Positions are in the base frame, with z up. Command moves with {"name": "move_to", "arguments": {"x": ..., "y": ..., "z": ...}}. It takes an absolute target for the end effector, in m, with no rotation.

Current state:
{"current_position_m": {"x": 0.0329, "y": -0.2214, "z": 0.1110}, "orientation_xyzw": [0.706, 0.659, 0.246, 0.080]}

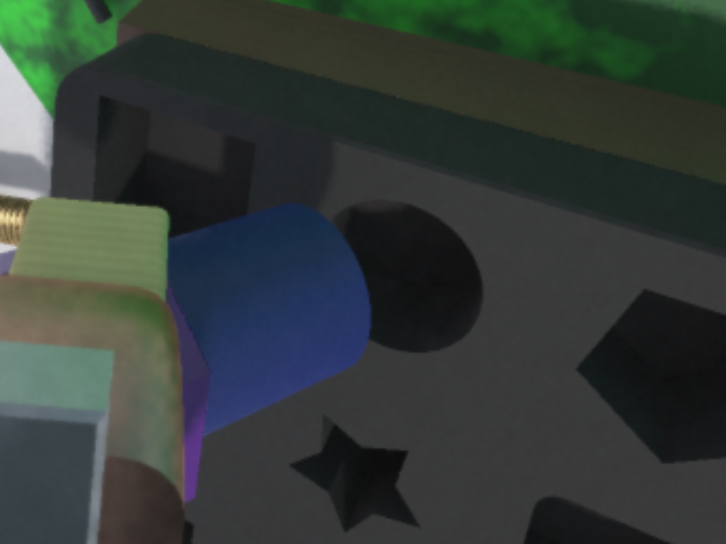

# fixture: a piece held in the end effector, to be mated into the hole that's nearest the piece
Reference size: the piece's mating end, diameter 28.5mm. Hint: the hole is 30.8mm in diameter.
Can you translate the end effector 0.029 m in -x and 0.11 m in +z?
{"name": "move_to", "arguments": {"x": 0.0039, "y": -0.2214, "z": 0.2210}}
